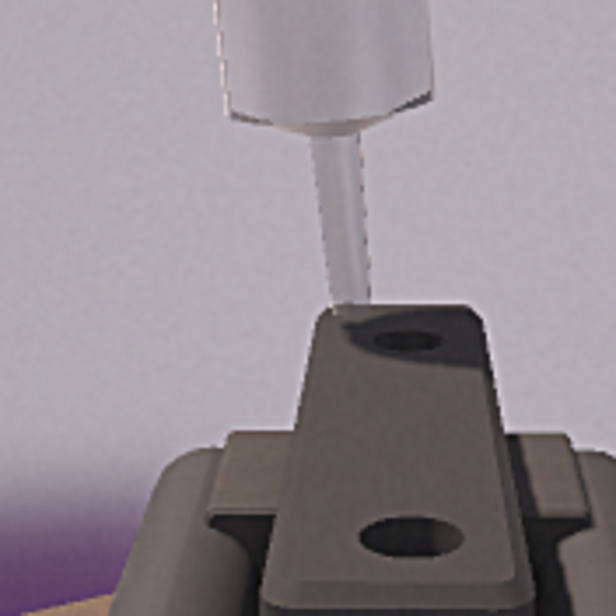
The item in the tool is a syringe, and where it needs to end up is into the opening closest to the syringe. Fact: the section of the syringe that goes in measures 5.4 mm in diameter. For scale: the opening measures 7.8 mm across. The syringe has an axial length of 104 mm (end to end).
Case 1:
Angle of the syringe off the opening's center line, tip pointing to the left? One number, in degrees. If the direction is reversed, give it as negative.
-5
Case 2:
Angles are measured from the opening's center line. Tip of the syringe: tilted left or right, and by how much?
Right by 5°
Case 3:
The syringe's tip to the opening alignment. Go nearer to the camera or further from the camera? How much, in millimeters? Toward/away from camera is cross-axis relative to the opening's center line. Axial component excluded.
6 mm nearer
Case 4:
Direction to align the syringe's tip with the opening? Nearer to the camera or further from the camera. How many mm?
6 mm nearer
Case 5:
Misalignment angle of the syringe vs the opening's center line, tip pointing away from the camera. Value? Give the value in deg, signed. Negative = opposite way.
1
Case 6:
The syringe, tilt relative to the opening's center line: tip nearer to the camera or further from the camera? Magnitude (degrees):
1 degree further
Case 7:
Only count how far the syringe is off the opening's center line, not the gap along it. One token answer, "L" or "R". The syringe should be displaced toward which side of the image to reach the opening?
R
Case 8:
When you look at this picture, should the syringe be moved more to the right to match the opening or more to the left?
right
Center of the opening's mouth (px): (409, 340)
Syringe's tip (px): (352, 310)
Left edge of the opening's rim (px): (371, 340)
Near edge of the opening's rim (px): (409, 351)
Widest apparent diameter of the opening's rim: 74 px
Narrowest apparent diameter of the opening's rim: 20 px
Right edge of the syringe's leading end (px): (371, 308)
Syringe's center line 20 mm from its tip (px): (333, 127)
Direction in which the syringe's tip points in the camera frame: [0.08, 0.96, 0.25]
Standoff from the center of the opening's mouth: 2 mm
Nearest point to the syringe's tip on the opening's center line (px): (409, 324)
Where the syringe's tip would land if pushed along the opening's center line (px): (352, 326)
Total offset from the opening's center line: 8 mm
